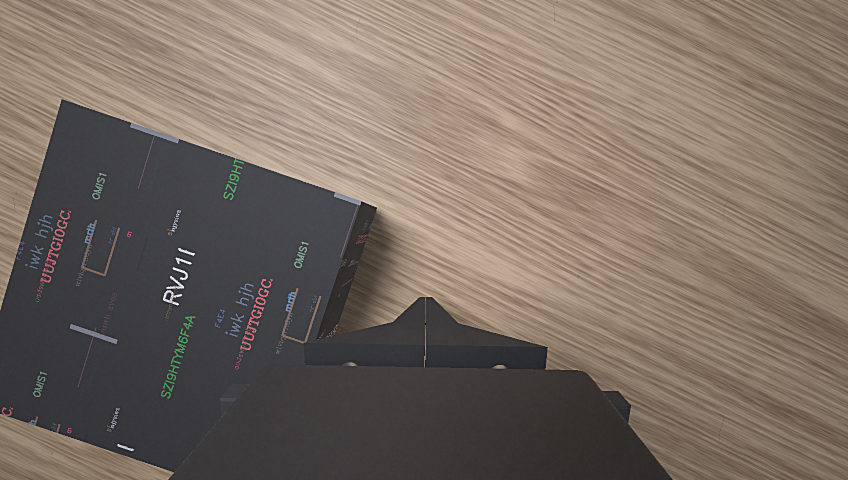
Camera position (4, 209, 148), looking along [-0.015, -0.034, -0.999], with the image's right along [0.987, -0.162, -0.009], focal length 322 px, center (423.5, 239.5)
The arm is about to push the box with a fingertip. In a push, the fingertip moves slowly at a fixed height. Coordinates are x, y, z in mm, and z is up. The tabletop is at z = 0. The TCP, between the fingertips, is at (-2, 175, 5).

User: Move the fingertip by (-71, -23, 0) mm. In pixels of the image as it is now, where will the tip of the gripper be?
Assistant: (280, 379)

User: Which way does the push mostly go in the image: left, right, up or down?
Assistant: left

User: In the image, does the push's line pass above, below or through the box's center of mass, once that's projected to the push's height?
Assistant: Below it

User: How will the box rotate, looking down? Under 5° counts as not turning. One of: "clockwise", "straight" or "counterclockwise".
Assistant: clockwise

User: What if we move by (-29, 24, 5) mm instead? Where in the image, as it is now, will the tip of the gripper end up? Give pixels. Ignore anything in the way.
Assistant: (351, 263)

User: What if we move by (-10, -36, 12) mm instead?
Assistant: (415, 399)
